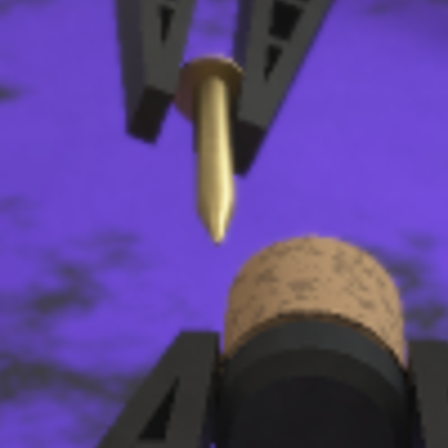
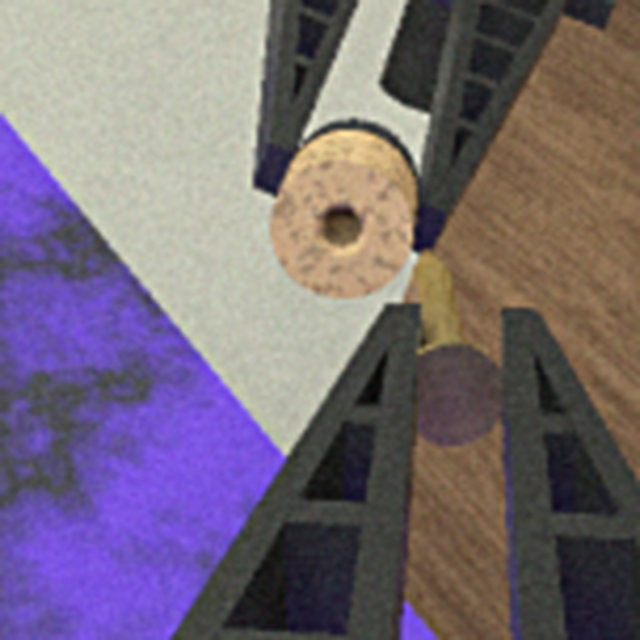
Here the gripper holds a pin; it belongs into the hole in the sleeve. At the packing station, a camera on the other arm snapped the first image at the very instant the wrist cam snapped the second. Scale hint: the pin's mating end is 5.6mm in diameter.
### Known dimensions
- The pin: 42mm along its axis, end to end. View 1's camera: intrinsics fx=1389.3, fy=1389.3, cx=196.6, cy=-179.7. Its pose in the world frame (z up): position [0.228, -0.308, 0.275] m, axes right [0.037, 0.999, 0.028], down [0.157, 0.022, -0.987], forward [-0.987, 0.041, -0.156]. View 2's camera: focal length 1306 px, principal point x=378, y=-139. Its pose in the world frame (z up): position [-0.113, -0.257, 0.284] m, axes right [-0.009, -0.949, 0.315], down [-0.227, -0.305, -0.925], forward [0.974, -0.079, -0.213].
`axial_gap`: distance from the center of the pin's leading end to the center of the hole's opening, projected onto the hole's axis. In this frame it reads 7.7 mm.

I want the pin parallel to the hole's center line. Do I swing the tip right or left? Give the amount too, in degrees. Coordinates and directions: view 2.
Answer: Right, 6 degrees
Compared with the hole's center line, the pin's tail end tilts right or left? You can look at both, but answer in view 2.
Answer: Right
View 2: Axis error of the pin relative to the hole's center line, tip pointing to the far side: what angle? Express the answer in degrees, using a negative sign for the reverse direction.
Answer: 1
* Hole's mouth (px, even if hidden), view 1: x=313, y=313
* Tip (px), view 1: x=217, y=244
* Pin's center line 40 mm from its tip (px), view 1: x=210, y=95
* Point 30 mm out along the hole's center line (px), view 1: x=314, y=190
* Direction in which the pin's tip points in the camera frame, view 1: [0.01, 0.29, -0.96]
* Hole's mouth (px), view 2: x=340, y=229
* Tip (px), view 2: x=426, y=253
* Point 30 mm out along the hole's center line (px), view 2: x=318, y=315
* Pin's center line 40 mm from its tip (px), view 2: x=450, y=387
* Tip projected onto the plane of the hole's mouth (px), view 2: x=427, y=233
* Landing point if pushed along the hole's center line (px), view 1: x=212, y=278
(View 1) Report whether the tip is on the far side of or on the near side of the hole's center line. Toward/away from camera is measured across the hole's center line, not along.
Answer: Near side
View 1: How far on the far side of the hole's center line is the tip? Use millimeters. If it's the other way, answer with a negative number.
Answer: -3.8
